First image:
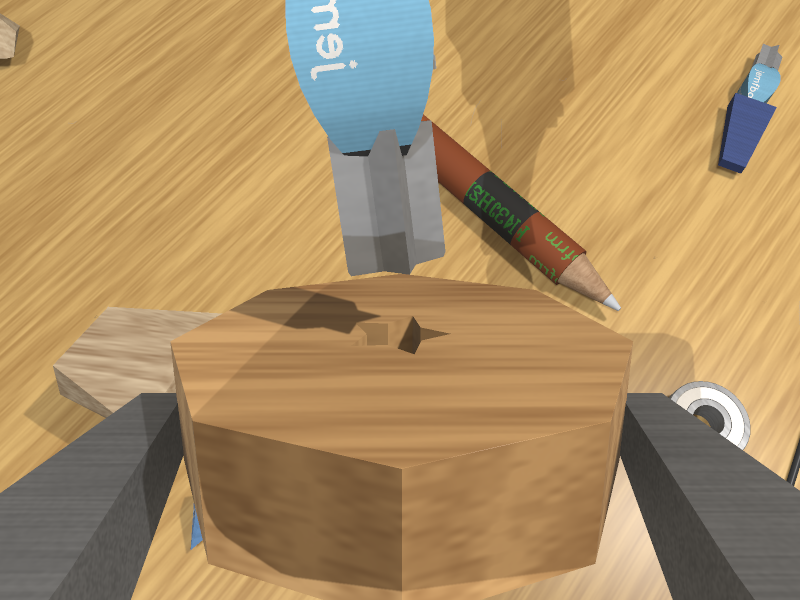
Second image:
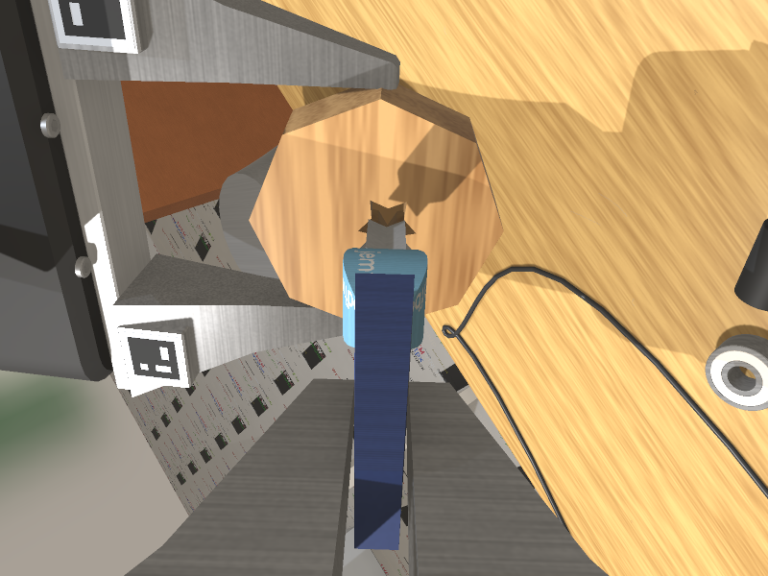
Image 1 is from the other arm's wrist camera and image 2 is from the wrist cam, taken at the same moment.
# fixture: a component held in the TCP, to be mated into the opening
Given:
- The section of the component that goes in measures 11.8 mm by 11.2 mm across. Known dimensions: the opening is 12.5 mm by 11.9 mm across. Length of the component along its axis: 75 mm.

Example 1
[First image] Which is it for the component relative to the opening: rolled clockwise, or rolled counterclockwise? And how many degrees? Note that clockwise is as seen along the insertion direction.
counterclockwise, 1 degree
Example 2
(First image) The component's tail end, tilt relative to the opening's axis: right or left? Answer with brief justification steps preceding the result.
Tip at (393, 262)
20 mm back along its center line: (369, 84)
If it were straight, that would be at (392, 83)
The difference has a component of 22.9 px left
At about 9.33 px/mm, that's 22.9 / 9.33 = 2.5 mm
Its tail end leans asin(2.5 / 20) = 7° that way, so its tip points right
Answer: left
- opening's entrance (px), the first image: (396, 333)
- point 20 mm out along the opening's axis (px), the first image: (396, 167)
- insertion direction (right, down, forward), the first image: [0.00, 0.94, 0.33]
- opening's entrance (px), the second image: (387, 223)
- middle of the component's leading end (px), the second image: (386, 242)
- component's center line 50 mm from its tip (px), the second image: (381, 376)
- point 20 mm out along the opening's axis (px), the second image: (385, 271)
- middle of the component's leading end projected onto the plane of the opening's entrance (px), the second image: (386, 222)
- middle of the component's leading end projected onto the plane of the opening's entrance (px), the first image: (393, 334)
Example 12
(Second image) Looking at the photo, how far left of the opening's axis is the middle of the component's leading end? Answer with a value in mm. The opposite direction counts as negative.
0.2
